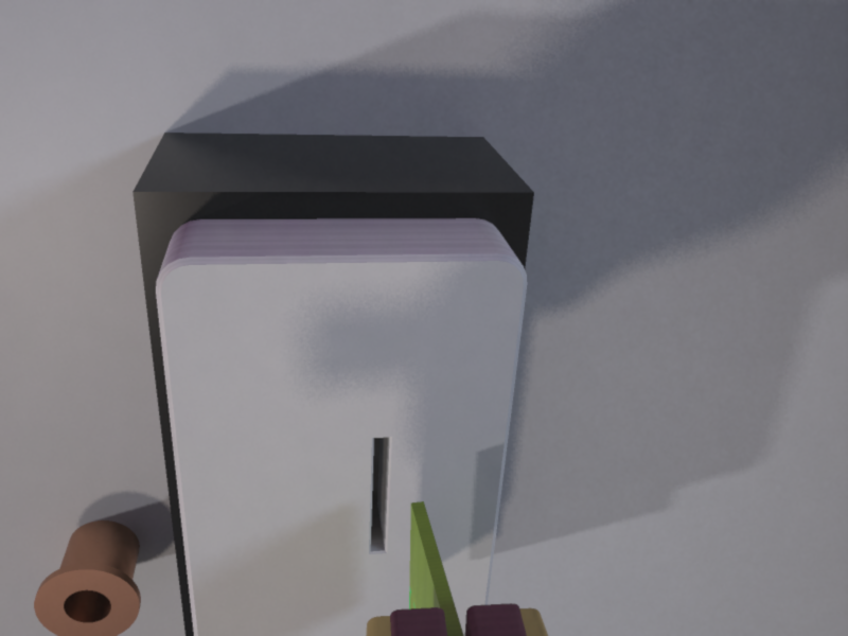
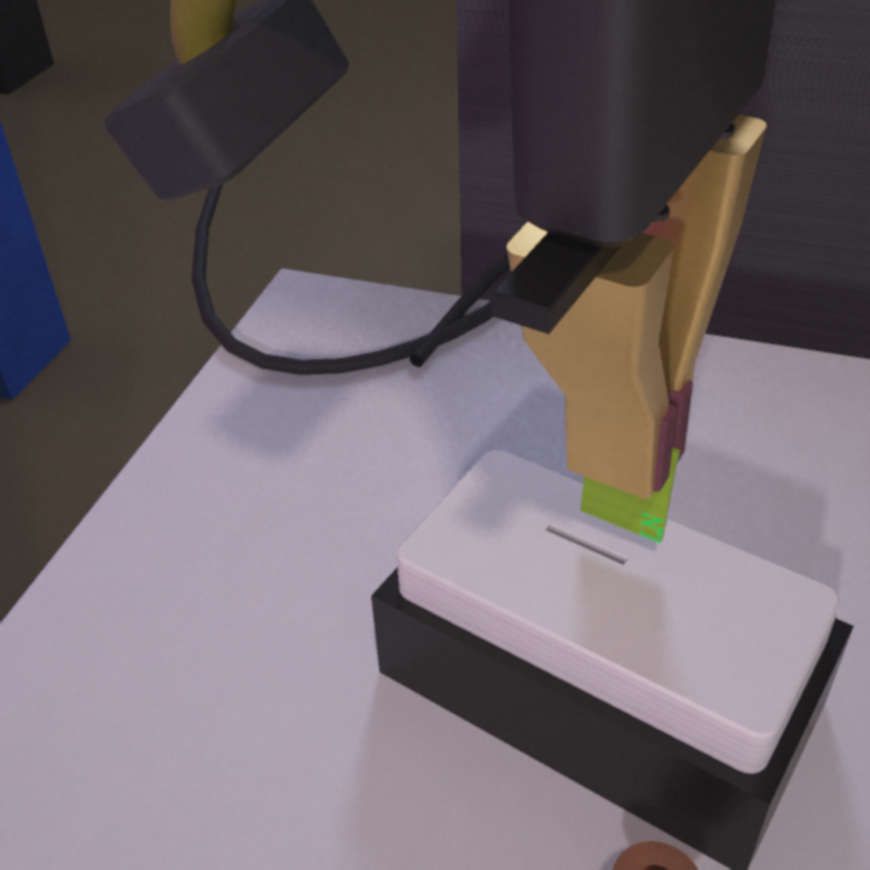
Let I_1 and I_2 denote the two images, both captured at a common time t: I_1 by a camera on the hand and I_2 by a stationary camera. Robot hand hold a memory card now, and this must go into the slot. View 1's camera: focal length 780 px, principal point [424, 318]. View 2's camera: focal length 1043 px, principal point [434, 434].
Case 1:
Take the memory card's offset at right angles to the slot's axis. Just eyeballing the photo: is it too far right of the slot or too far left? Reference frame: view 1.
It's too far right.
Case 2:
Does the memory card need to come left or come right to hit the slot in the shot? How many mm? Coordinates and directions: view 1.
Left, 4.1 mm
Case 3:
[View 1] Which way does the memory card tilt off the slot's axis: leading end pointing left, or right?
Left
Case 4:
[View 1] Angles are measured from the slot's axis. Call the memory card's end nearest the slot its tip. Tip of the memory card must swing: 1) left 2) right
2
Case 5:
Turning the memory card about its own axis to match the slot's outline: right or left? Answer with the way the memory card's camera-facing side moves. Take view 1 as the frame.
Right
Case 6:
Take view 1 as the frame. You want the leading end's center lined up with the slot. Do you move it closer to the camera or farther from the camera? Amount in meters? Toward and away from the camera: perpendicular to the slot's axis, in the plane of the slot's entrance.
Closer, 0.0083 m
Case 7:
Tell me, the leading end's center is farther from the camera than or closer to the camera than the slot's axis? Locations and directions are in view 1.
Farther
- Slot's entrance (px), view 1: [379, 498]
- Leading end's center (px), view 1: [415, 556]
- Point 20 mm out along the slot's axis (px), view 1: [394, 586]
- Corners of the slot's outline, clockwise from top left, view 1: [374, 439], [390, 438], [385, 551], [370, 553]
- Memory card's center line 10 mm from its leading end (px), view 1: [427, 602]
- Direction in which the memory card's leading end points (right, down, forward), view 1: [-0.20, -0.45, 0.87]
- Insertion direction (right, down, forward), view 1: [-0.16, -0.45, 0.88]
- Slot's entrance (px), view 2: [585, 543]
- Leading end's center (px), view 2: [620, 525]
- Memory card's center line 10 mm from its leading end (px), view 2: [624, 498]
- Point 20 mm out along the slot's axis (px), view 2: [590, 492]
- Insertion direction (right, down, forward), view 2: [0.03, 0.75, 0.66]
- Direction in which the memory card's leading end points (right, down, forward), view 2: [0.01, 0.77, 0.64]
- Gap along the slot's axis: 0.0067 m
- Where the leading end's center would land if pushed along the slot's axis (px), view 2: [618, 541]
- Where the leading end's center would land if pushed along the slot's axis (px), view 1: [410, 529]
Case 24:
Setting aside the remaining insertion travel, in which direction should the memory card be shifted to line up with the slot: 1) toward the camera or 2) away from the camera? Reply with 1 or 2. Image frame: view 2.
1
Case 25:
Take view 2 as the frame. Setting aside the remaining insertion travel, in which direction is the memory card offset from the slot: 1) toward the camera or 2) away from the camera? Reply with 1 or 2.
2
